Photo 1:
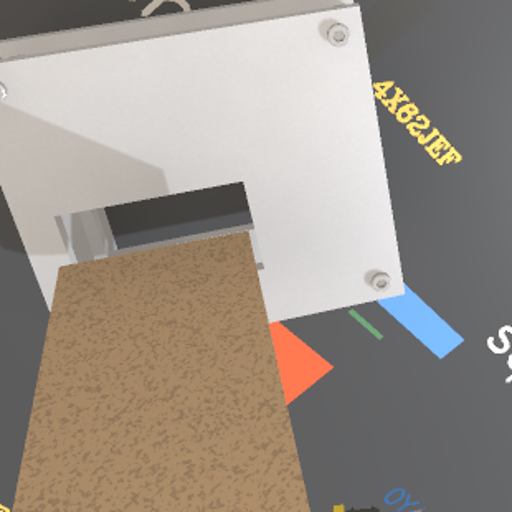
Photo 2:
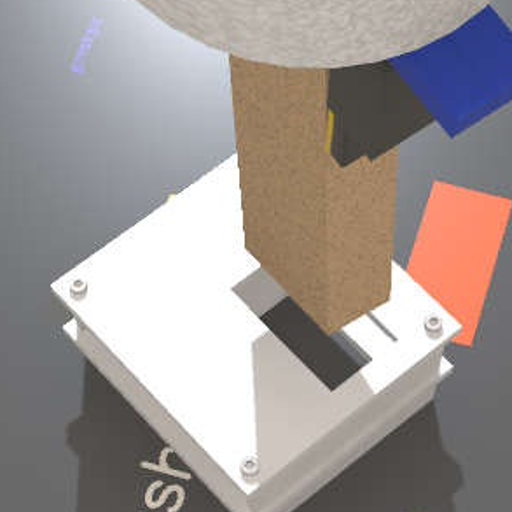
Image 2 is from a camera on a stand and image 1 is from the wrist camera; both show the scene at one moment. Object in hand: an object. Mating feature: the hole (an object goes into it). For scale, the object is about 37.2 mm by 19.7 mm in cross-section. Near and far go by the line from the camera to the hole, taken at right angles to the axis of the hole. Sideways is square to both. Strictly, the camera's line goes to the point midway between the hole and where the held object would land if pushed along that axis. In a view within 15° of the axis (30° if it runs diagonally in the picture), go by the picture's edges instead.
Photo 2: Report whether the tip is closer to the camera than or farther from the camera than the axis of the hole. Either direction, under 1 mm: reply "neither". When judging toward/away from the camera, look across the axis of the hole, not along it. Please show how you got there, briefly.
Photo 2: tip at (316, 274), hole at (313, 314)
Photo 1: tip at (165, 285), hole at (163, 243)
Let g be the gap along the axis, d the offset away from photo 2's camera, and s the offset to the right in photo 2
s ≈ 0.5 mm
In photo 2 it looks 10.2 mm out along the axis: 0.53 g + 0.85 d = 10.2
In photo 1 it looks 2.9 mm across the axis (right is positive): 0.97 d - 0.24 s = 2.9
Solving: g = 14.3 mm, d = 3.1 mm
Answer: farther

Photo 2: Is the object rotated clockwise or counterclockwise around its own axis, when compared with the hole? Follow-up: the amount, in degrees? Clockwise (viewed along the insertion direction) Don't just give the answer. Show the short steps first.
Across its tip, its midline runs from (285, 291) to (347, 257)
Matched to the hole, that would run from (287, 293) to (344, 255)
So it's rolled about 6° clockwise
Answer: clockwise, 6 degrees

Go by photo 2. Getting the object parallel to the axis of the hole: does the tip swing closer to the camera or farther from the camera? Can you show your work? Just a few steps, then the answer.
If it were straight, the object would be seen about 34° from end-on
It's seen about 44° from end-on
Its rear end leans 44 - 34 = 10° farther from the camera, so its tip points closer to the camera
Answer: farther

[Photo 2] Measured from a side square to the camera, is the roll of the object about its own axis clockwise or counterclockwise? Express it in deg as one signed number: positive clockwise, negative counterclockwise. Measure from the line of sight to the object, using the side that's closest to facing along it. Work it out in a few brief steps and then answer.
Across its tip, its midline runs from (285, 291) to (347, 257)
Square to the camera, that would run from (278, 274) to (354, 273)
So it's rolled about 35° counterclockwise
Answer: -35

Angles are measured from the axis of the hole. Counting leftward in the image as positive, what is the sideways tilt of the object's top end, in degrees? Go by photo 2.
2°
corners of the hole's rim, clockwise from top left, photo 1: (53, 216), (243, 181), (264, 269), (86, 305)
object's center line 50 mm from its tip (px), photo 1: (170, 481)
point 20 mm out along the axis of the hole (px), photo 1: (147, 294)
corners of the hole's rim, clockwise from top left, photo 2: (229, 288), (296, 239), (398, 339), (331, 392)
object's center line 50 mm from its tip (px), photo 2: (313, 117)
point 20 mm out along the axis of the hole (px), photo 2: (314, 271)
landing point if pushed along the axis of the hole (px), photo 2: (315, 304)
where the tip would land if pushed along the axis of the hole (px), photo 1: (174, 251)

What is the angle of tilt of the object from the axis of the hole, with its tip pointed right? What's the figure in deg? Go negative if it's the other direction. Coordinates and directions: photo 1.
-10
